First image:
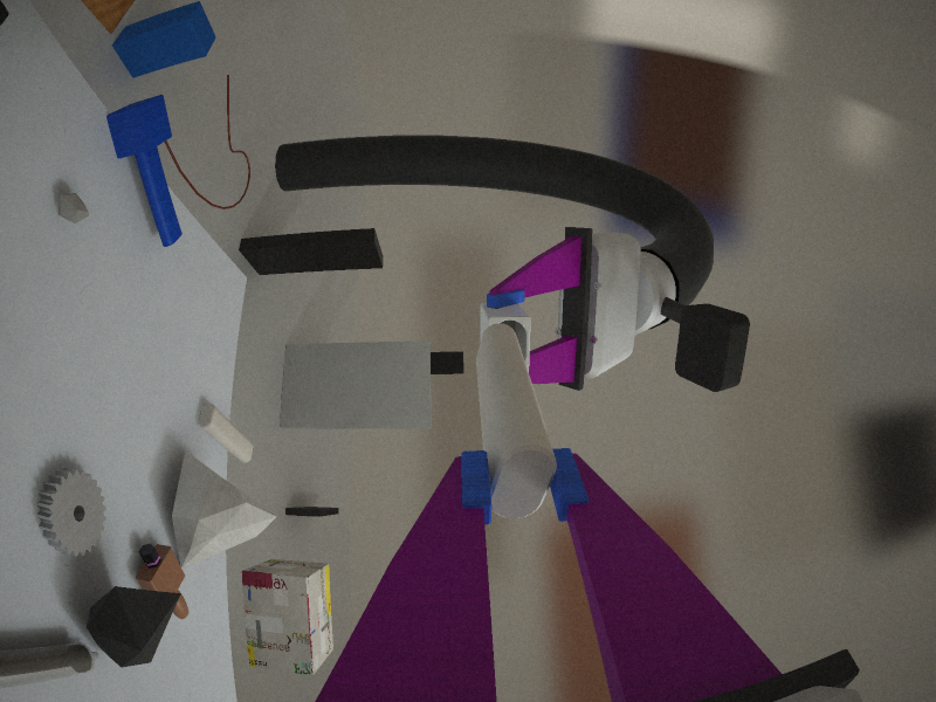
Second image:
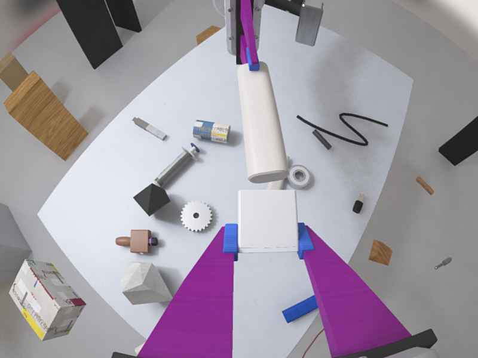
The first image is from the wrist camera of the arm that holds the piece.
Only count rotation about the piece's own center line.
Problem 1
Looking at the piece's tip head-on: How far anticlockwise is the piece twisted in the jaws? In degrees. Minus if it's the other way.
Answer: +14
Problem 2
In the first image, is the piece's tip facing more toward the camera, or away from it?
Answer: Away
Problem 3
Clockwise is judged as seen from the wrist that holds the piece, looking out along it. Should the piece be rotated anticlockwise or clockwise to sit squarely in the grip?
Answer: Anticlockwise
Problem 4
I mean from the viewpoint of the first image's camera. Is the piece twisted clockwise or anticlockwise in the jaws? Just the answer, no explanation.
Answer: Clockwise
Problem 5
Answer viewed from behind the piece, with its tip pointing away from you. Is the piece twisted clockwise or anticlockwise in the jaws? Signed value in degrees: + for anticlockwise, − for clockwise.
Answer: -14
